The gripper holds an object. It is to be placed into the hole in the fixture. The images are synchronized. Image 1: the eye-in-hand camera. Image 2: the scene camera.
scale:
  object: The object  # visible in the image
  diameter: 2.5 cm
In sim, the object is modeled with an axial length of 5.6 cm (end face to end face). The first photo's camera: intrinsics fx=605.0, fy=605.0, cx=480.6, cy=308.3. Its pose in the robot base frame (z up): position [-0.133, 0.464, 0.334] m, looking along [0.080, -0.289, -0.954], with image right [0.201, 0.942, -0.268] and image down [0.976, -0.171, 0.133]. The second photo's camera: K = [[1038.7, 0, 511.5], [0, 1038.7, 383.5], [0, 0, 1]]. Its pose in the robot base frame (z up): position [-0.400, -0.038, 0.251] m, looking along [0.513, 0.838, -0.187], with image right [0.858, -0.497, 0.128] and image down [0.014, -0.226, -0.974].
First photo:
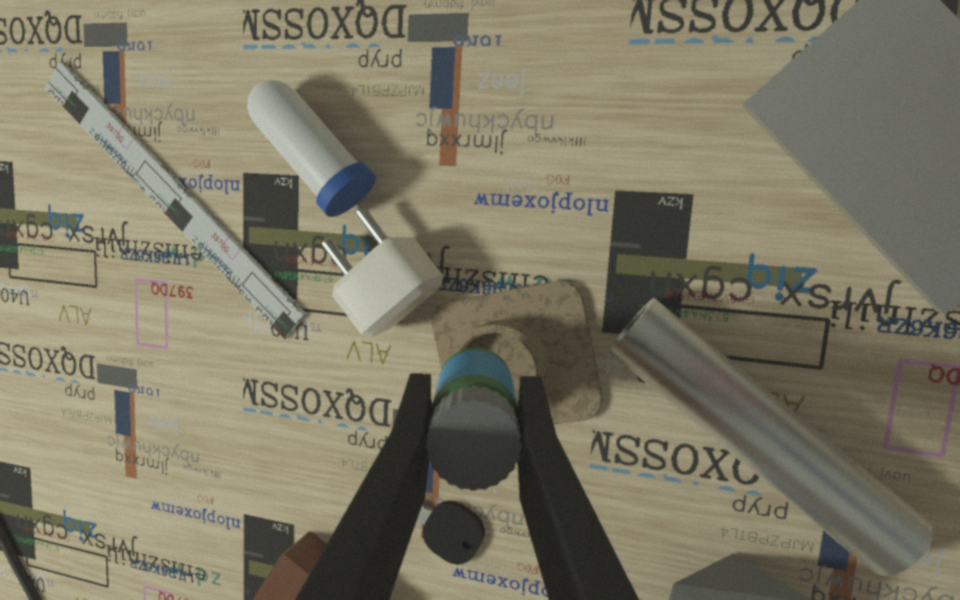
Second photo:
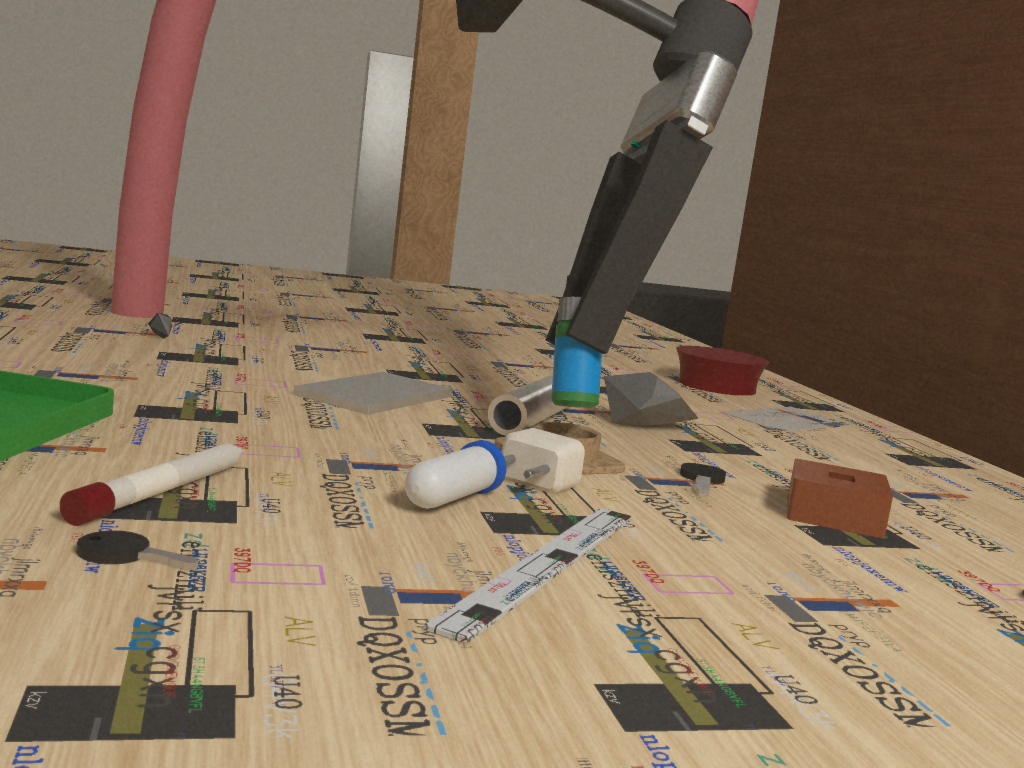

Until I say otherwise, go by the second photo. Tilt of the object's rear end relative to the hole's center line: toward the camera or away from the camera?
away

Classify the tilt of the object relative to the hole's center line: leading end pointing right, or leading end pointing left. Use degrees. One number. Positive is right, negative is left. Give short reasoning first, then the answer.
Leading end at (574, 406)
30 mm back along its center line: (578, 349)
If it were straight, that would be at (582, 349)
The difference has a component of 4.6 px left
At about 1.92 px/mm, that's 4.6 / 1.92 = 2.4 mm
Its rear end leans asin(2.4 / 30) = 5° that way, so its leading end points right
Final answer: 5

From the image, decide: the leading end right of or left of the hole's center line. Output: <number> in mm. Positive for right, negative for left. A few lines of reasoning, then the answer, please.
Leading end at (574, 406), hole at (568, 430)
Gap along the axis ≈ 14.2 mm
Pushed straight in, it lands at (571, 432)
Its miss has a component of 2.5 px right
Scale that way ≈ 1.9 px/mm
Offset = 2.5 / 1.9 = 1.3 mm
Final answer: 1.3

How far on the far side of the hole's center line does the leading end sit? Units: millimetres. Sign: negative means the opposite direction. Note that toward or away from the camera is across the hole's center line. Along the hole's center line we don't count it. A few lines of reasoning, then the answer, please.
The second photo: leading end at (574, 406), hole at (568, 430)
The first photo: leading end at (475, 382), hole at (495, 373)
Let g be the gap along the axis, d the offset away from the second photo's camera, and s the offset to the right in the second photo
s ≈ 1.3 mm
In the second photo it looks 13.1 mm out along the axis: 0.97 g + 0.22 d = 13.1
In the first photo it looks -2.5 mm across the axis (down is positive): 0.93 d + 0.36 s = -2.5
Solving: g = 14.2 mm, d = -3.2 mm
Final answer: -3.2

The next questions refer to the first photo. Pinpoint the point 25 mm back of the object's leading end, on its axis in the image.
(474, 405)

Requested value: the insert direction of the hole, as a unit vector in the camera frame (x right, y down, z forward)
[0.27, -0.13, 0.95]

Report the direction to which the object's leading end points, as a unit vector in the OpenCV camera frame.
[0.00, -0.17, 0.99]

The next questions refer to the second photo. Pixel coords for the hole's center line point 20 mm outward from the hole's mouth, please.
(574, 393)

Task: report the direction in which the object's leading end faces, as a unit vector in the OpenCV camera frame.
[-0.07, 0.99, -0.08]

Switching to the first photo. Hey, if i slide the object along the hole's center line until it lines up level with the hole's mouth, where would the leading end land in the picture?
(486, 372)

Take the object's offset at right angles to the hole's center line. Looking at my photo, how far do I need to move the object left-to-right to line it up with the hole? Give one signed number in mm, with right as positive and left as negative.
+3.5 mm

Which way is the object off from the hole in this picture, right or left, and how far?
Left, 3.5 mm
